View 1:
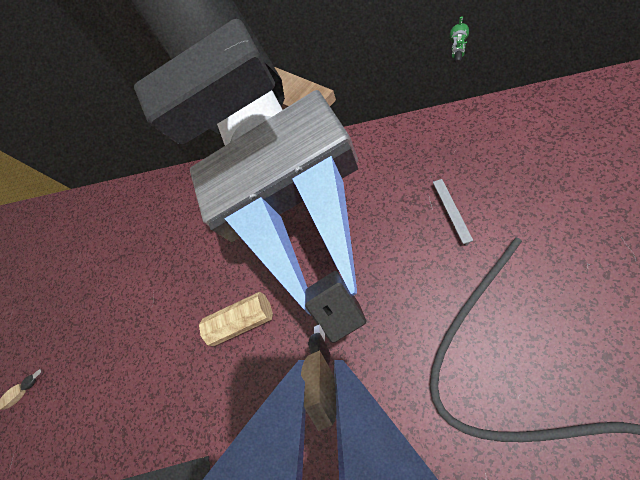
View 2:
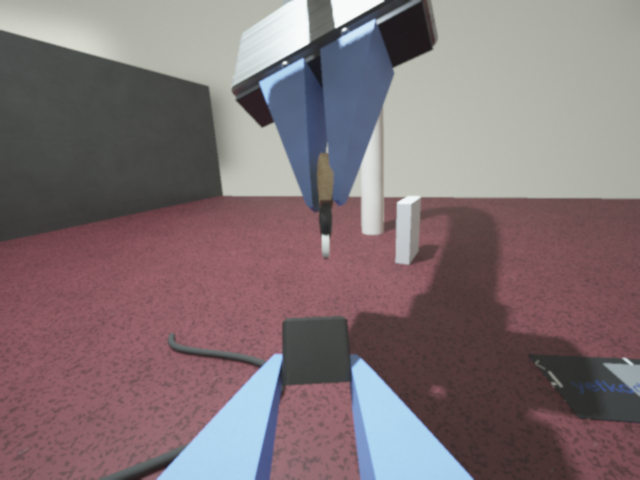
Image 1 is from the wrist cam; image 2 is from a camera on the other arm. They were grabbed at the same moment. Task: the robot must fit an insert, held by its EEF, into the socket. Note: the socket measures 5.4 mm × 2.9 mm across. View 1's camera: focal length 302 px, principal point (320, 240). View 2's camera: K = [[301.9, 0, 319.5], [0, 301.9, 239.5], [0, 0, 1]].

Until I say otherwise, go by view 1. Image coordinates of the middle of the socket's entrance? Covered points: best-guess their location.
(327, 310)
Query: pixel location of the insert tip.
(319, 327)
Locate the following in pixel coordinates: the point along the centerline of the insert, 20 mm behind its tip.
(319, 357)
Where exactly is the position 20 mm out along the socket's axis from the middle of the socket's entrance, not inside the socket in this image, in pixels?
(330, 330)
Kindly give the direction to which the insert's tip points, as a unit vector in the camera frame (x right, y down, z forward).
[0.00, -0.24, 0.97]
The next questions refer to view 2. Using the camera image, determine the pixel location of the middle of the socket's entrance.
(320, 320)
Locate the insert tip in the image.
(325, 258)
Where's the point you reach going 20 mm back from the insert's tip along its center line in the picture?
(325, 212)
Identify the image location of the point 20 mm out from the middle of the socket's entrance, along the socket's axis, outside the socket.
(317, 267)
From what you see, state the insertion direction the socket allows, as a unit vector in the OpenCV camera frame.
[0.05, 0.91, -0.41]
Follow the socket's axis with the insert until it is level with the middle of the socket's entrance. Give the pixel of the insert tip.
(329, 318)
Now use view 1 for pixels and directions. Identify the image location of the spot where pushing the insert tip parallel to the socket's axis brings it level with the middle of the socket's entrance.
(317, 306)
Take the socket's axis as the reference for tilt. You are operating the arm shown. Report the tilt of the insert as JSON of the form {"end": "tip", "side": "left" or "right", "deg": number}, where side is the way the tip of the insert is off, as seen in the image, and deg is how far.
{"end": "tip", "side": "right", "deg": 3}
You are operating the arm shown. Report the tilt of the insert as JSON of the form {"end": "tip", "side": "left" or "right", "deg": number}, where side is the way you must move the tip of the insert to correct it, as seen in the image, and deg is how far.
{"end": "tip", "side": "left", "deg": 3}
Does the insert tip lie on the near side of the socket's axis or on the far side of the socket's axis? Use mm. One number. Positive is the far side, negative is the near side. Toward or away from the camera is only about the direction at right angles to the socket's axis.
-3.1
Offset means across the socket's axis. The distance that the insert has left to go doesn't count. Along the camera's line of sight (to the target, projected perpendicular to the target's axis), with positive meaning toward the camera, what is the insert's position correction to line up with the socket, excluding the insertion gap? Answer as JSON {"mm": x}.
{"mm": -3.1}
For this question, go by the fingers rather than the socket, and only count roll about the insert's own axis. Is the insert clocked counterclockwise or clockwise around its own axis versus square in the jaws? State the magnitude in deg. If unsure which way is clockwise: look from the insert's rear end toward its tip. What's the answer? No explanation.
26° counterclockwise
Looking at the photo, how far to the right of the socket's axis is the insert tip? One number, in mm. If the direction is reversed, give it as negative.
-4.7
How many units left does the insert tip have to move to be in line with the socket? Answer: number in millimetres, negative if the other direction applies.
-4.7
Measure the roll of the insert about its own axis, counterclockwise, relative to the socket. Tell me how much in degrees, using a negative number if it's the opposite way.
-7
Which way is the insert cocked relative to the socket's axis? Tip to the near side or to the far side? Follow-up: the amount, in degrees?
2° to the near side
